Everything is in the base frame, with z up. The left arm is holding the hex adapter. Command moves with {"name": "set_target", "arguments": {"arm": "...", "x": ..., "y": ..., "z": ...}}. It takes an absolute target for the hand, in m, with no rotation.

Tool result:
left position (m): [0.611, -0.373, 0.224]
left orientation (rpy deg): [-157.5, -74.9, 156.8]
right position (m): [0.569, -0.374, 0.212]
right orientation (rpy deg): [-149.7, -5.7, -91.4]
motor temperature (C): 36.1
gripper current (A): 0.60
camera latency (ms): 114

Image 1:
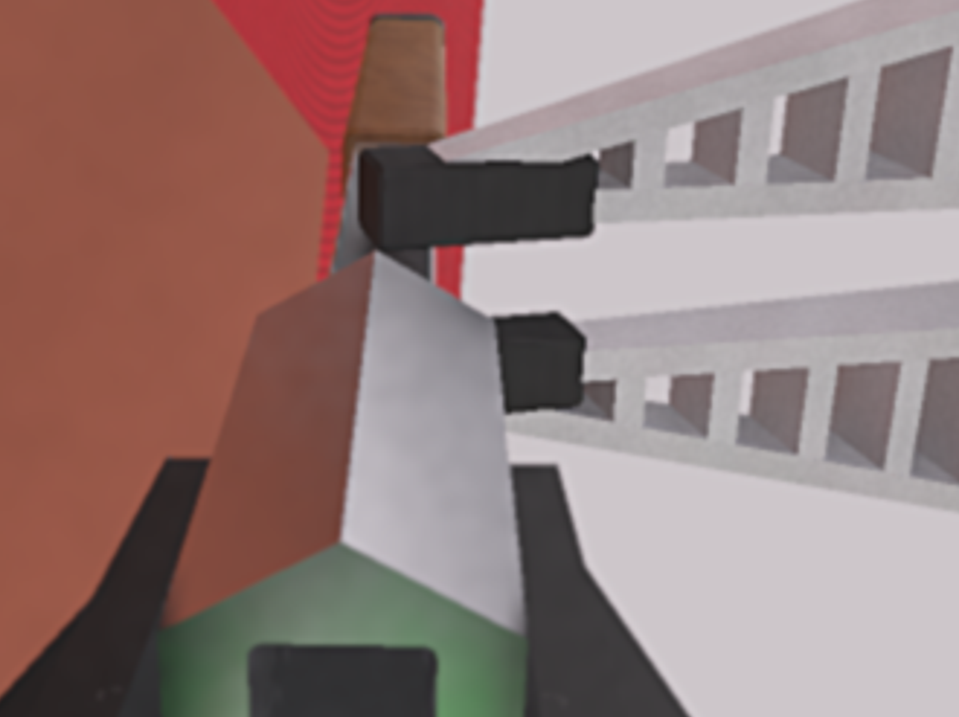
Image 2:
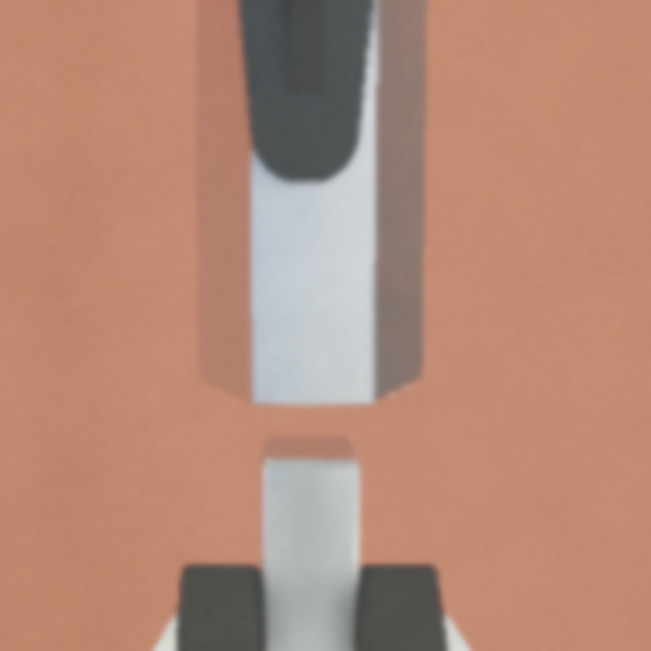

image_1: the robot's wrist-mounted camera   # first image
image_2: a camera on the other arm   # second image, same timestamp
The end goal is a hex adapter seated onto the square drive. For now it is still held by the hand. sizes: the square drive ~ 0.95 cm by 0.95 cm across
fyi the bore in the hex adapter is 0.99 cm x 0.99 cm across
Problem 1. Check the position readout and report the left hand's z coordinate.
0.224
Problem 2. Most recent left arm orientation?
[-157.5, -74.9, 156.8]
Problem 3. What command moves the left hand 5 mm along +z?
{"name": "set_target", "arguments": {"arm": "left", "x": 0.611, "y": -0.373, "z": 0.229}}
